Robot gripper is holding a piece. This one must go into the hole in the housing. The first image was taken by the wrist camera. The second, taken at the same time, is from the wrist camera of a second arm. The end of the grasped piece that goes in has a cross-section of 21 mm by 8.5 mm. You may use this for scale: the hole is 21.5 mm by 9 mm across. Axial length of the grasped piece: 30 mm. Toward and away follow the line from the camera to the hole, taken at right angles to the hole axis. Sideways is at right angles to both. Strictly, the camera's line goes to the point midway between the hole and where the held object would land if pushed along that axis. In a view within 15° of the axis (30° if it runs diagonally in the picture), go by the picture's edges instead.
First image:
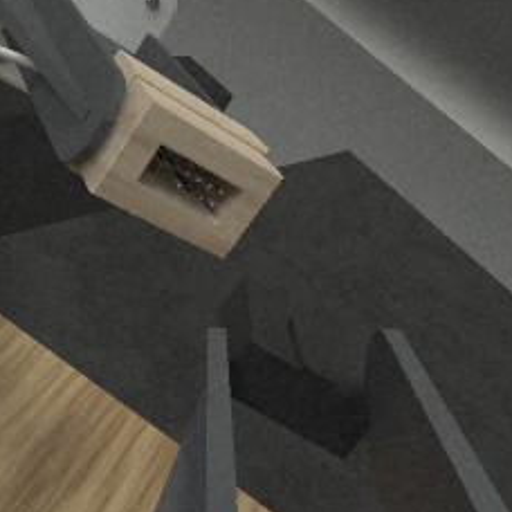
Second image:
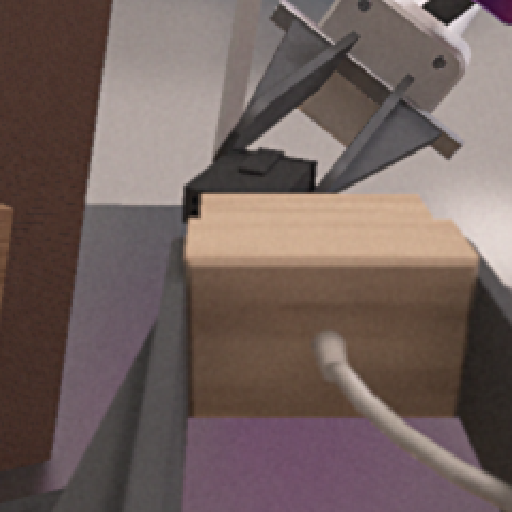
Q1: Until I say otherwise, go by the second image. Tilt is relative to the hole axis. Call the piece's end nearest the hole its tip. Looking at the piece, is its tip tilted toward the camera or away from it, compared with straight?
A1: toward
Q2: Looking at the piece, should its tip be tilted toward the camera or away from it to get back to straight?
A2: away
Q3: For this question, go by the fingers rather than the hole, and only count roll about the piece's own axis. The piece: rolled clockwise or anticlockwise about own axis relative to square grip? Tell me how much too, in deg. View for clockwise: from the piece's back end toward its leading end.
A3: 32 degrees clockwise
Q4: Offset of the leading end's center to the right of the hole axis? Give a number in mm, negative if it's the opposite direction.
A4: -13.5
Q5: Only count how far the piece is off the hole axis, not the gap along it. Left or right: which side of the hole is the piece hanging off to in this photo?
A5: left
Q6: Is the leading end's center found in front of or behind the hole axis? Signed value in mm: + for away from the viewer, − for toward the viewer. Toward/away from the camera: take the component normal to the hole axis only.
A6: 4.4
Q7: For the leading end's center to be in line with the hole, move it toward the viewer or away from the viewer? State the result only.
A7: Toward
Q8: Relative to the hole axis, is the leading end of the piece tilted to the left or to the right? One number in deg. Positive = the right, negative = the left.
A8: -21
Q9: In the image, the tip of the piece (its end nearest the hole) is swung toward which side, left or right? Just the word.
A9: left
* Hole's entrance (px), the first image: (191, 185)
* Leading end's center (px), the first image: (280, 319)
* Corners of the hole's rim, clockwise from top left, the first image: (161, 143), (243, 190), (218, 224), (136, 181)
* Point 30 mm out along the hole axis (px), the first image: (242, 259)
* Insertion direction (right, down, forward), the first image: [-0.30, -0.51, 0.81]
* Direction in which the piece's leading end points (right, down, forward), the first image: [0.01, -0.35, 0.94]
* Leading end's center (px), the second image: (227, 213)
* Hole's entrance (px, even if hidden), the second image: (306, 255)
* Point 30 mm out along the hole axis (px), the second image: (291, 190)
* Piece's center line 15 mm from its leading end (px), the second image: (251, 190)
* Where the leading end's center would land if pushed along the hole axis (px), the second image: (229, 288)
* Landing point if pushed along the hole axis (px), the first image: (221, 234)
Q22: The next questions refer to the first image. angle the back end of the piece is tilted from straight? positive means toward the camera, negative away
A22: +19°
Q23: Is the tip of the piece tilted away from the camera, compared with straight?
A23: Yes
